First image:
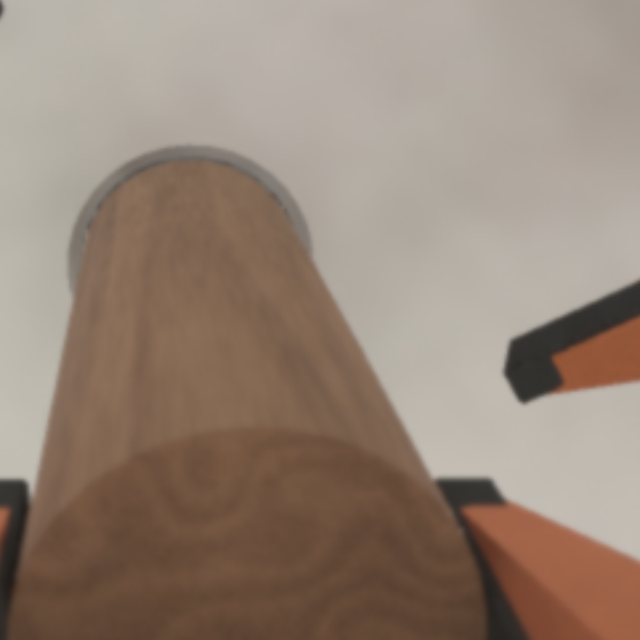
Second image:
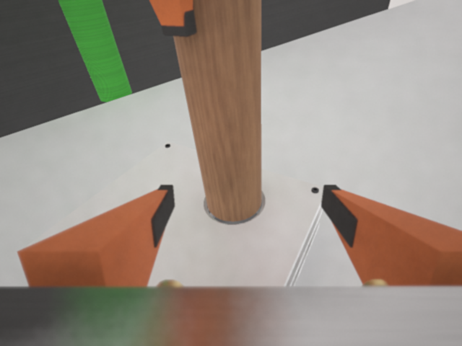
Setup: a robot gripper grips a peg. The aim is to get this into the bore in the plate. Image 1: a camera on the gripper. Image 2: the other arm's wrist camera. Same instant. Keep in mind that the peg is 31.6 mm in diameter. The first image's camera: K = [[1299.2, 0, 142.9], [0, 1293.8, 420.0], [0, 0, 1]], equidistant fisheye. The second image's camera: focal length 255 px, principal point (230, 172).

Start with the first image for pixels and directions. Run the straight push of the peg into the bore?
Yes. It's lined up and straight, so push it straight in.
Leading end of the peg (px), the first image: (191, 267)
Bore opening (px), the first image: (191, 266)
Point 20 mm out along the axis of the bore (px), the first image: (196, 302)
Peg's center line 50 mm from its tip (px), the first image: (207, 371)
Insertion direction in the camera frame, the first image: [0.00, -0.35, 0.94]
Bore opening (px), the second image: (234, 200)
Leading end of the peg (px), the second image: (234, 200)
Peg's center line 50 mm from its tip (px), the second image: (226, 123)
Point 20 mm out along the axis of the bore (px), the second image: (231, 173)
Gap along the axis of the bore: 0.3 mm
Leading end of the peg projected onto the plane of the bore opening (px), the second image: (234, 200)
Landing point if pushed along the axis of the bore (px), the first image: (190, 267)
